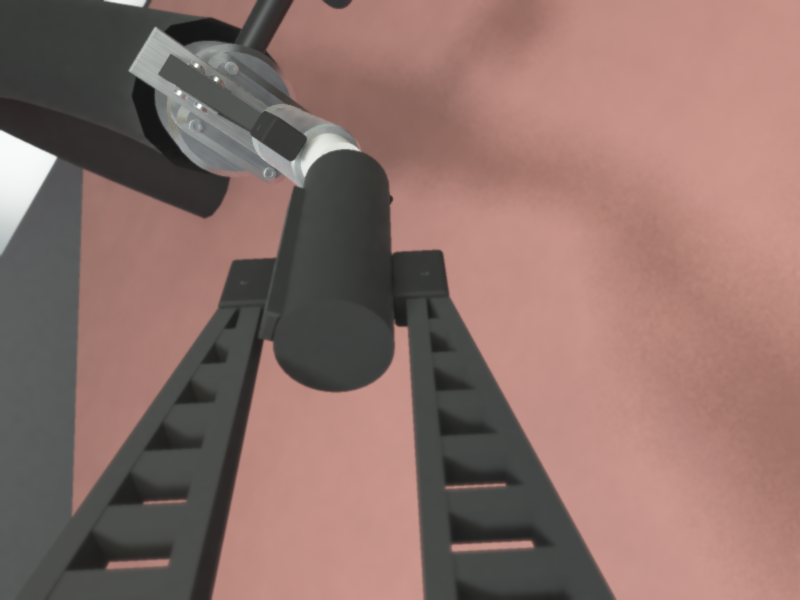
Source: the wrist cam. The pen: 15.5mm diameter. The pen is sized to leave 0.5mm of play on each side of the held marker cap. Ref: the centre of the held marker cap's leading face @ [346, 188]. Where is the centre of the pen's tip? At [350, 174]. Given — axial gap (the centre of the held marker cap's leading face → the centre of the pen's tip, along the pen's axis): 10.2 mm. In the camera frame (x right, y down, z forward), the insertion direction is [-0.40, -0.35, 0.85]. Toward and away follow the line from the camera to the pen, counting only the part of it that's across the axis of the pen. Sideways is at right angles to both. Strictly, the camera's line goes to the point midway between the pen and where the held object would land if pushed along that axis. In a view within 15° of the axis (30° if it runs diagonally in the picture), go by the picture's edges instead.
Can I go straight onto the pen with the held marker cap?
Not yet. Swing the held marker cap's rear end 24° up in the image and 11° away from the camera, pivoting on its leading end. Shift the held marker cap 3.2 mm up in the image and 3.3 mm away from the camera. Then push it straight on.
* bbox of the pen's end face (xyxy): [341, 165, 359, 184]
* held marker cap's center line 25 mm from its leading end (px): [342, 244]
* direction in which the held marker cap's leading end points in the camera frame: [-0.03, -0.59, 0.81]
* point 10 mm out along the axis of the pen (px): [364, 183]
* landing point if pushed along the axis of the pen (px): [333, 179]
